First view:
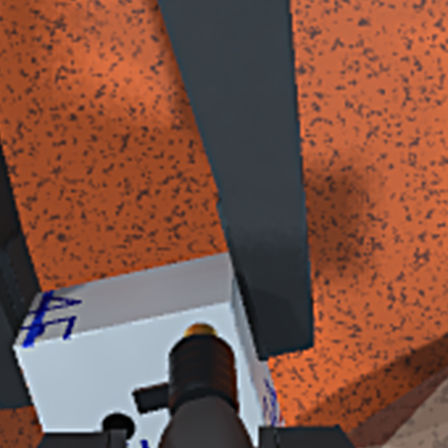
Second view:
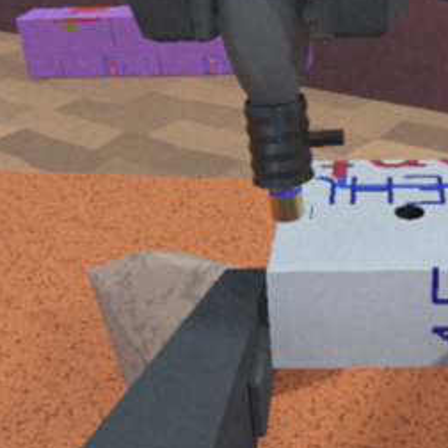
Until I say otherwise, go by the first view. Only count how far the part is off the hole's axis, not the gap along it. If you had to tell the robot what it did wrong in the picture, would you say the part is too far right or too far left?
I'd say it's too far right.

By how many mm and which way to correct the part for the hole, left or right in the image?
8.2 mm left

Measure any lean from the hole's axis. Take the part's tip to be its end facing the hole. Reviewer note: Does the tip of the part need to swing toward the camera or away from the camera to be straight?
The tip needs to swing 3° away from the camera.

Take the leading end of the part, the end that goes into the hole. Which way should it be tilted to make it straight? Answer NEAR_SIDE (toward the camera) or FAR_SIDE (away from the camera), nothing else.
FAR_SIDE

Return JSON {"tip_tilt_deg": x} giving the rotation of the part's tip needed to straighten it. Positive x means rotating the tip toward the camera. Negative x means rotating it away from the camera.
{"tip_tilt_deg": -3}

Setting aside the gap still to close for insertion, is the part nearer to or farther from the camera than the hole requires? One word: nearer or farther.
nearer

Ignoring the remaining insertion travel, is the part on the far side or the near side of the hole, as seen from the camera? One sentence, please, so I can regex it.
It is on the near side.

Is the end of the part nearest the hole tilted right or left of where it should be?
left
